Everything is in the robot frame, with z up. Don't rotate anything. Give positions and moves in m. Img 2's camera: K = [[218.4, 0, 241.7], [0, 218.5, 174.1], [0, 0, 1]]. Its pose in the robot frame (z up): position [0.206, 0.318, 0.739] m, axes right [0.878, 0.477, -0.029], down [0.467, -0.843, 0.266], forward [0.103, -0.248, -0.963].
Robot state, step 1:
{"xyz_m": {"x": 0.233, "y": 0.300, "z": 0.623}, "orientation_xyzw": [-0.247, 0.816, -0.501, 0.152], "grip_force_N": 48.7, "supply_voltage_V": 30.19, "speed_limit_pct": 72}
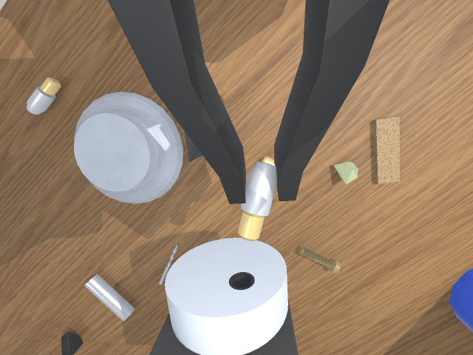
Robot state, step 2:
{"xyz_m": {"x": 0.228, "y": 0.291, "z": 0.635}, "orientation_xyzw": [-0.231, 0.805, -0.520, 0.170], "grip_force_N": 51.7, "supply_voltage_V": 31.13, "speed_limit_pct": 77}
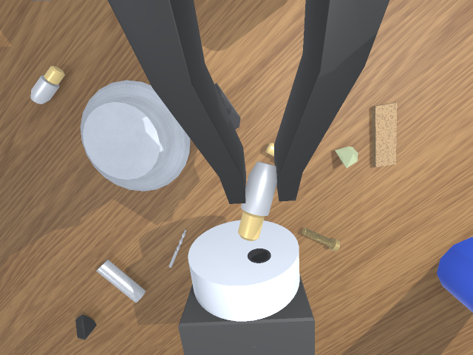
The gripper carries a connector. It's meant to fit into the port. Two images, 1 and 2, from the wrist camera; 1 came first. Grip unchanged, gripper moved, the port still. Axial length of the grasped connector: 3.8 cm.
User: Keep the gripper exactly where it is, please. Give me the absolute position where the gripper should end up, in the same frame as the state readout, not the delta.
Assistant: {"x": 0.228, "y": 0.291, "z": 0.635}
